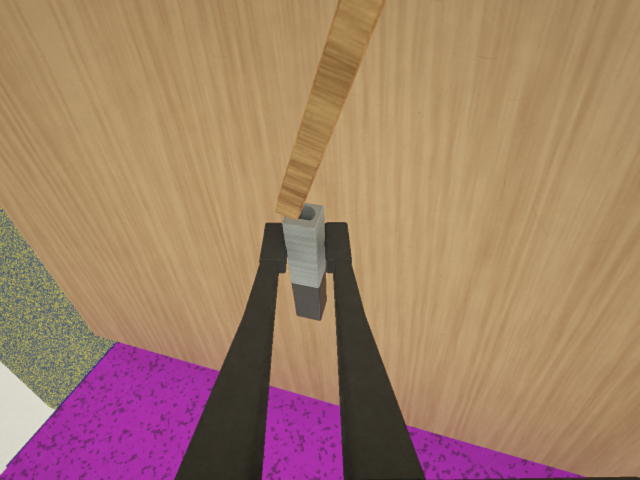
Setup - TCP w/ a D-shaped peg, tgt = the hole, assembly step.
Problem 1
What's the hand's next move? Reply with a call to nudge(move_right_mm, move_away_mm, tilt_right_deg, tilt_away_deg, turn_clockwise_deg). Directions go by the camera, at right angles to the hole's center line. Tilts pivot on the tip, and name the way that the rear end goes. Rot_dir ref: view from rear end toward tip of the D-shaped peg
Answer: nudge(4.8, 14.9, -17, 9, 0)
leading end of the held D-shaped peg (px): (287, 210)
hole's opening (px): (303, 213)
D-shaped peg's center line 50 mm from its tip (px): (349, 36)
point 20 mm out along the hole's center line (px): (298, 166)
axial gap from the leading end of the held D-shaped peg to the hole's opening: 16 mm
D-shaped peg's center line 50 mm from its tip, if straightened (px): (260, 10)
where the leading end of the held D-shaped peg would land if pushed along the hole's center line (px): (292, 248)
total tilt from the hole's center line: 20 degrees
